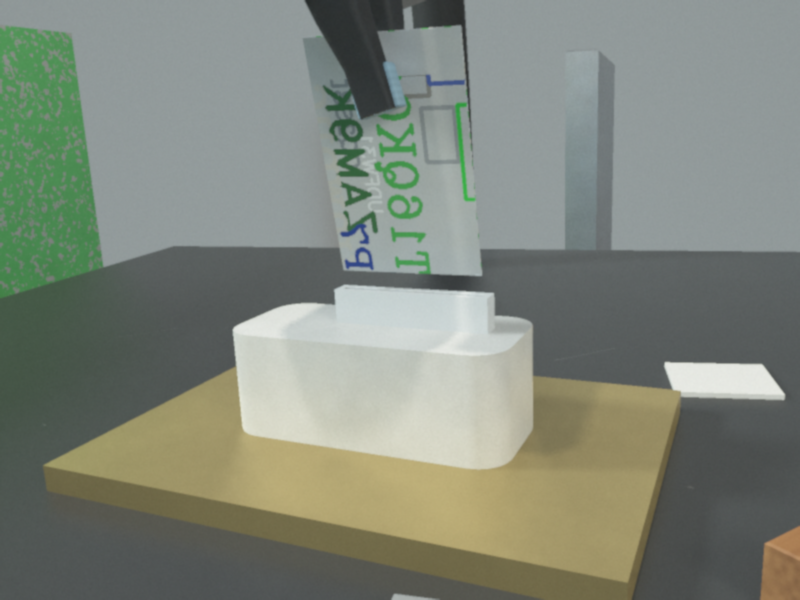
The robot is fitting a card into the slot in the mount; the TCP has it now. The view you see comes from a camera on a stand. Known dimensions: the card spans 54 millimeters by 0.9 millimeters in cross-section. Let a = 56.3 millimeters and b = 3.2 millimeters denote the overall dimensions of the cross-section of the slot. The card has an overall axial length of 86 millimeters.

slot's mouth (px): [411, 291]
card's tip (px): [410, 272]
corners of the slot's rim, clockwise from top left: [343, 288], [347, 286], [485, 294], [482, 296]
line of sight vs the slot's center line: 77°
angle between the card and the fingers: 22°
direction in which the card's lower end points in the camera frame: [0.12, 0.88, 0.47]
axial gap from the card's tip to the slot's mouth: 7.1 mm
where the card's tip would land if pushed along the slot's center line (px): [411, 291]
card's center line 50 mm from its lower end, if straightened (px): [404, 134]
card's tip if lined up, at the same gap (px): [411, 272]

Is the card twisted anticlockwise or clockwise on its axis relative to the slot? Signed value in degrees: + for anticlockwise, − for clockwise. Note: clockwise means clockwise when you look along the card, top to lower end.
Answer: 4

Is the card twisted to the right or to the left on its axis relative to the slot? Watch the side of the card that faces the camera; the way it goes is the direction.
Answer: right

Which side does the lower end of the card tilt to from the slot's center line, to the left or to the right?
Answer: right

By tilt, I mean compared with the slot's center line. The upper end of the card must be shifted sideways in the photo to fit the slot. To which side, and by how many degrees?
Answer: Right, 5°

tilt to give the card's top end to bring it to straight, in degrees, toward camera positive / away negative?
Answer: -14°

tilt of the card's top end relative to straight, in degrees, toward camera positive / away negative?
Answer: +14°
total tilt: 15°
